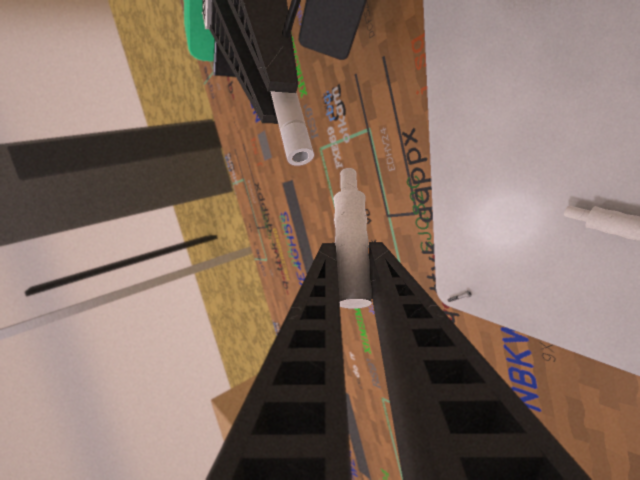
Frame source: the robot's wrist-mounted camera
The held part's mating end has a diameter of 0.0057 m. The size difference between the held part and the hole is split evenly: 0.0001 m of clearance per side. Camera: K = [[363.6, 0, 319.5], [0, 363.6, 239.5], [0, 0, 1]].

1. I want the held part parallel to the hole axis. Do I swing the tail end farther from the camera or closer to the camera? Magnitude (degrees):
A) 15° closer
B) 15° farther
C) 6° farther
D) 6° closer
C
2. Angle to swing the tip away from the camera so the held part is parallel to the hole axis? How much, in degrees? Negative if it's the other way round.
-6
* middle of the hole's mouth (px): (300, 157)
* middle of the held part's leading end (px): (348, 172)
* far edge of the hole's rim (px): (302, 161)
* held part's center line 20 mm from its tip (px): (350, 221)
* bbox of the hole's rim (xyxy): [292, 152, 308, 162]
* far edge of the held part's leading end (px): (348, 177)
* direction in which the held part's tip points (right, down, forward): [-0.01, -0.90, 0.44]
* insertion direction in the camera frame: [-0.23, -0.90, 0.38]
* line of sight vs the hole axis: 55°
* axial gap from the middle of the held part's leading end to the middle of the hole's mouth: 10.7 mm
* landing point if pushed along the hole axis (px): (340, 148)
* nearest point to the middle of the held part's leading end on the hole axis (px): (307, 181)
